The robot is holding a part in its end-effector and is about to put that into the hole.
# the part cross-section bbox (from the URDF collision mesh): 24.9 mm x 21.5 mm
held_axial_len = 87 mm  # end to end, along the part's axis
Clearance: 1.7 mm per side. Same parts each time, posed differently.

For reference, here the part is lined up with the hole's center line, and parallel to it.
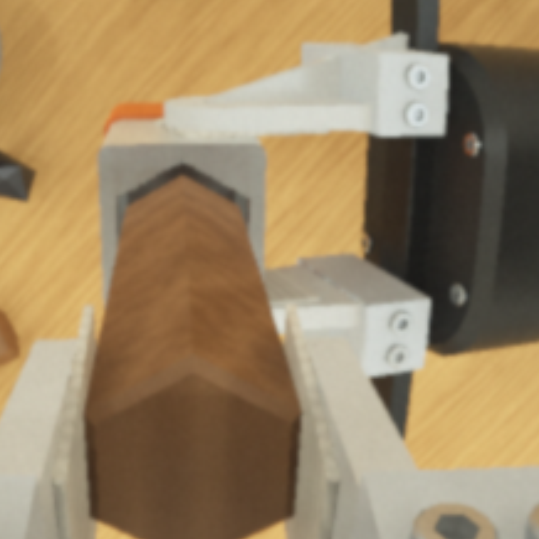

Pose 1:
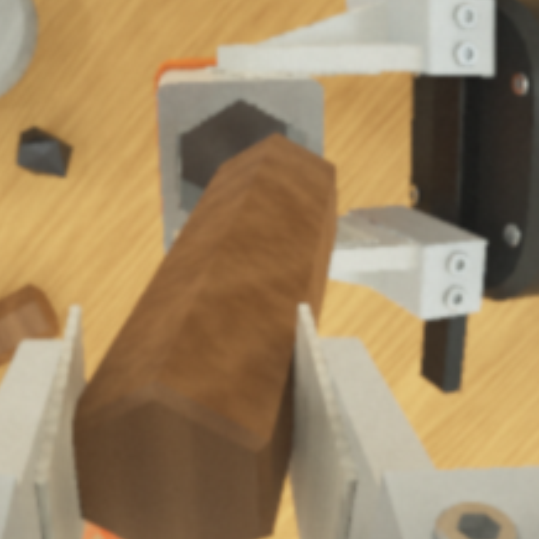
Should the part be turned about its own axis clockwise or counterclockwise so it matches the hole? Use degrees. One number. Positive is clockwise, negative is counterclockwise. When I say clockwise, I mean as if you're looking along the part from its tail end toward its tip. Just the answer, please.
2

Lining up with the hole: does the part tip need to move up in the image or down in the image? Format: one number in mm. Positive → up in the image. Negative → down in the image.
2.7

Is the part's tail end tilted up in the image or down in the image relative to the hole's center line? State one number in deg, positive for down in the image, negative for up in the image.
8

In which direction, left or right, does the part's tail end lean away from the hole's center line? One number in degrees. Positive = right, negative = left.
-13

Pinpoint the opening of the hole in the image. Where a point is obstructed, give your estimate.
[242, 172]

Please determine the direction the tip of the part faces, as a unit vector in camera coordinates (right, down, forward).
[0.27, -0.52, 0.81]

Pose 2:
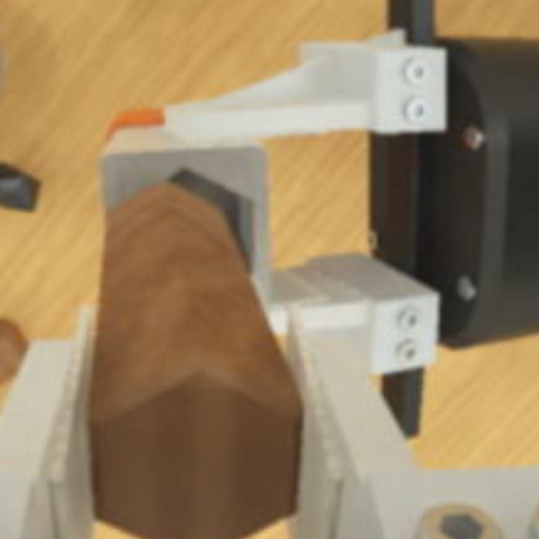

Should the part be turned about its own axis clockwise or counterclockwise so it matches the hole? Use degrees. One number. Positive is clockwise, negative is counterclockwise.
-3

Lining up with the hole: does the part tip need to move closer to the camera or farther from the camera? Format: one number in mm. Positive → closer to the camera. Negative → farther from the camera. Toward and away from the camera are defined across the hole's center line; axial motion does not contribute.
-0.7

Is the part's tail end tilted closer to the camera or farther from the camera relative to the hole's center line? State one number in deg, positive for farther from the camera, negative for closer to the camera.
0

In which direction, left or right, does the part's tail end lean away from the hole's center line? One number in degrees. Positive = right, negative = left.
3

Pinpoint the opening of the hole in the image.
[188, 240]

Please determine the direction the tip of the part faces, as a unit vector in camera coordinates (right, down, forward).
[-0.02, -0.41, 0.91]

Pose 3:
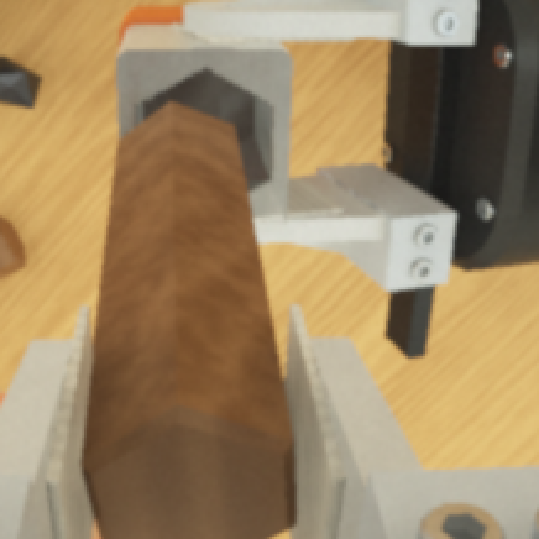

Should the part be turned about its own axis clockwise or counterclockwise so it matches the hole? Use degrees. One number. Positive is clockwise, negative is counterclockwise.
7

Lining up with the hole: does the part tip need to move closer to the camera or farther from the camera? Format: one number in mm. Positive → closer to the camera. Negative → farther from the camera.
2.6

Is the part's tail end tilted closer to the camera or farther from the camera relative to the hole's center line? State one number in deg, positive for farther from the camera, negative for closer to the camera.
6

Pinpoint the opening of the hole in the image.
[204, 143]

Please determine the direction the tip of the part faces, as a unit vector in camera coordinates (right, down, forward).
[0.02, -0.61, 0.80]

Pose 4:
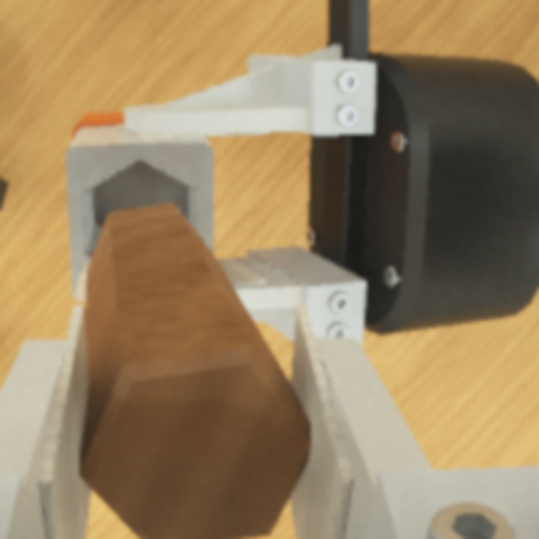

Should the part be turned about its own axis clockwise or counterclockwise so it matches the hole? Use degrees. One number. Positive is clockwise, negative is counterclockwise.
-23

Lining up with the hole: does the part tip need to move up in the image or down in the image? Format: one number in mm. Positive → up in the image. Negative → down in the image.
1.6

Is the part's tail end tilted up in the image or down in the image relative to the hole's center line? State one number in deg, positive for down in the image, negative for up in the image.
-2

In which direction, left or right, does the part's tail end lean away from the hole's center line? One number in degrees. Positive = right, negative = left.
3

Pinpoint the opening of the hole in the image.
[141, 223]

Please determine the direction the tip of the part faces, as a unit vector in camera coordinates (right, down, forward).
[-0.06, -0.35, 0.93]

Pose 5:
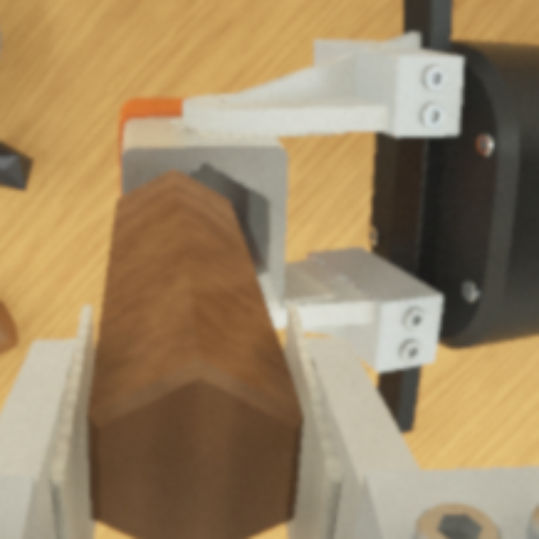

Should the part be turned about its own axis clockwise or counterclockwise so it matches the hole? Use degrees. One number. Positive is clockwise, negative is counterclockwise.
-2

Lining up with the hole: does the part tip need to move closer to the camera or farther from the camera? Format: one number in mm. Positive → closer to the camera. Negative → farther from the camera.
-3.1

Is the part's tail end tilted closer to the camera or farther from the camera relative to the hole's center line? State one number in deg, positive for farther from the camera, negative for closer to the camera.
-1

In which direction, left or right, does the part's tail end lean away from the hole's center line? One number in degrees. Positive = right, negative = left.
0

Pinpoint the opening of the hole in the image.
[205, 236]

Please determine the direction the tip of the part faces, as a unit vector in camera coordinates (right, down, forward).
[0.00, -0.43, 0.90]

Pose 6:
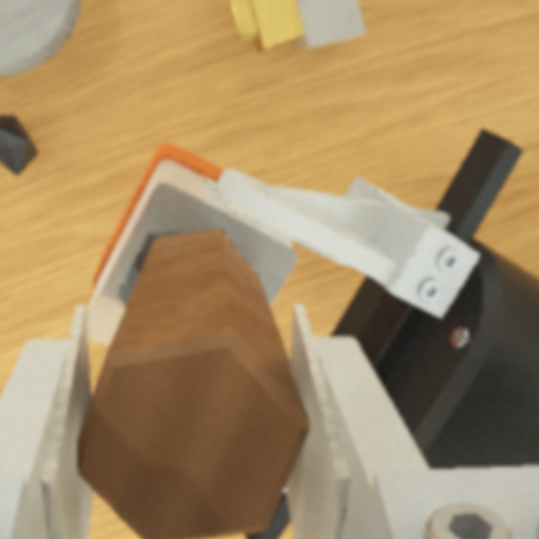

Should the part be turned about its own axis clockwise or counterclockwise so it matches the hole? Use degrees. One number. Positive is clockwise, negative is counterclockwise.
8

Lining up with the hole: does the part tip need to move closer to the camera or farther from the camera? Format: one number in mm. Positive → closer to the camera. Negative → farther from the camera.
-2.8

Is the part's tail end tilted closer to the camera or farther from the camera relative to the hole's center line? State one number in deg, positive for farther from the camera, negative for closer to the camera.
-5

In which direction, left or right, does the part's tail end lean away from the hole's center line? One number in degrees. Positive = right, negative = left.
-1

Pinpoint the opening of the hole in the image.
[188, 292]

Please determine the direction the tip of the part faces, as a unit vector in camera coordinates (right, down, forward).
[0.07, -0.28, 0.96]

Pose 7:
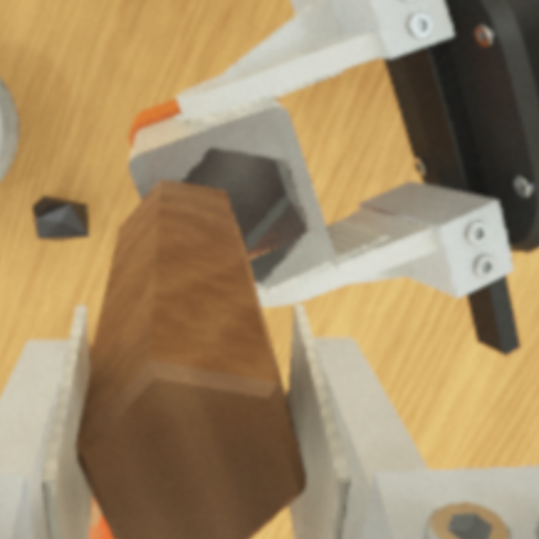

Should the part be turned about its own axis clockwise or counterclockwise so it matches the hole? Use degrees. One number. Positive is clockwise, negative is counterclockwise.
-1

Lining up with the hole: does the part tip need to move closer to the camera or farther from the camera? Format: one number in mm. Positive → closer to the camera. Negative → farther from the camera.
2.1

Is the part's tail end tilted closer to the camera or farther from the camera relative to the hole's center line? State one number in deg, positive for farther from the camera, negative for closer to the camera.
0

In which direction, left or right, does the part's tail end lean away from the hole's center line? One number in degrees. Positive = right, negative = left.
0

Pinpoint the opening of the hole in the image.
[236, 217]

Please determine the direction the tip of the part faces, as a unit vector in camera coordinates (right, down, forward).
[0.03, -0.41, 0.91]
